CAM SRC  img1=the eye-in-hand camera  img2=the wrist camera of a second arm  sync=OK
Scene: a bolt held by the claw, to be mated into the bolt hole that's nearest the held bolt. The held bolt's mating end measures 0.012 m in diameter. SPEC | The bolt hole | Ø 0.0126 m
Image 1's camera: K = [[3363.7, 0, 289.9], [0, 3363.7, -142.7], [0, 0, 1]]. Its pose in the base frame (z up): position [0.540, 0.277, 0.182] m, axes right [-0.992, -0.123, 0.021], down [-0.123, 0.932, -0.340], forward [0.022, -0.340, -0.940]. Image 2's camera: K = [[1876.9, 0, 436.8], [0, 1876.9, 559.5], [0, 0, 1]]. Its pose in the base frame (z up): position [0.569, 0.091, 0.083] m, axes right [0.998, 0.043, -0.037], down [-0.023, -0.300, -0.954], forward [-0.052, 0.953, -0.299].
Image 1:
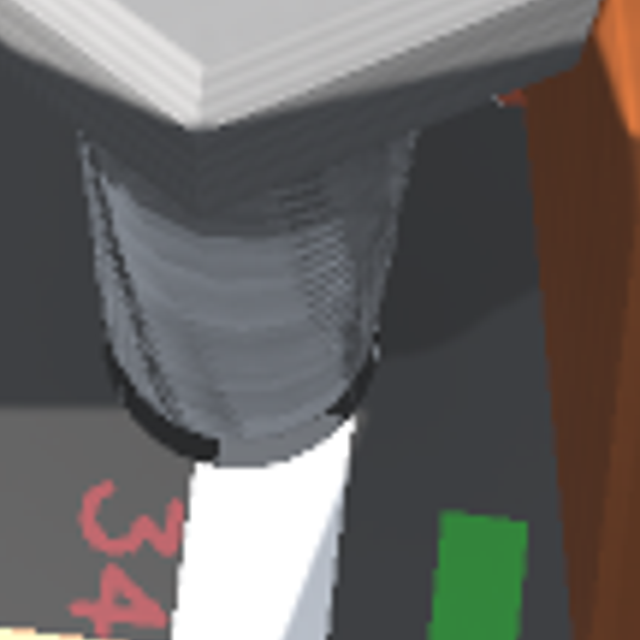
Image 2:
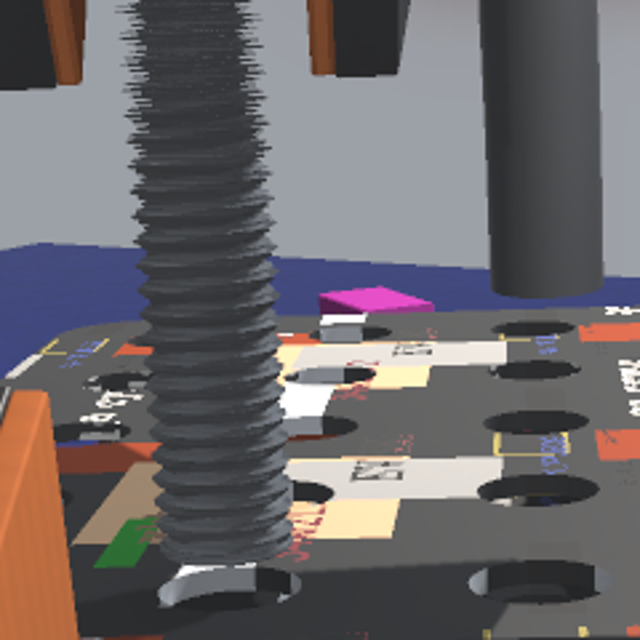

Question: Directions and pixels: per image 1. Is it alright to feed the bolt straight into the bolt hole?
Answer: Yes. It's lined up and straight, so slide it straight in.
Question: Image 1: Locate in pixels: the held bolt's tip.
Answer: (242, 311)
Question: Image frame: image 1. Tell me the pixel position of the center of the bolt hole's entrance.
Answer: (241, 329)
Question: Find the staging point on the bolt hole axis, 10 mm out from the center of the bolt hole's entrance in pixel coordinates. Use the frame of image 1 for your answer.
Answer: (243, 280)
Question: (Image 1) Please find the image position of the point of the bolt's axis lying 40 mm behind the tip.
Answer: (247, 51)
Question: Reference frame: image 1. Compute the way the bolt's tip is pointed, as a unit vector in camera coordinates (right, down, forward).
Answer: [-0.02, 0.34, 0.94]
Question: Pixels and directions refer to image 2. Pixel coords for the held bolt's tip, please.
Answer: (226, 548)
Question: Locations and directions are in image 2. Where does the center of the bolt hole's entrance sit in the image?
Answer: (230, 588)
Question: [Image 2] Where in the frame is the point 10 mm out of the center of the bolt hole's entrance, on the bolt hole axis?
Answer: (222, 477)
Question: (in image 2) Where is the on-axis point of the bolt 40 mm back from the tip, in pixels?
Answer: (193, 73)
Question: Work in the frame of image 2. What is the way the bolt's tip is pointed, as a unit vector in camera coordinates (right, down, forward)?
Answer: [0.03, 0.95, 0.30]
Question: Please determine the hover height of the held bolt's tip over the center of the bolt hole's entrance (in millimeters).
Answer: 3.7 mm
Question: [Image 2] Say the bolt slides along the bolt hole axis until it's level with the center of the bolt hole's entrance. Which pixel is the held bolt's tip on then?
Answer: (229, 588)
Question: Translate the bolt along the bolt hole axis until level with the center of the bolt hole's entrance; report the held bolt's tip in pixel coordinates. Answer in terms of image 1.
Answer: (242, 329)
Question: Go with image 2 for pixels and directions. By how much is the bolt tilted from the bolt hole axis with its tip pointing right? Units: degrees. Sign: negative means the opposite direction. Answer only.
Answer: 0
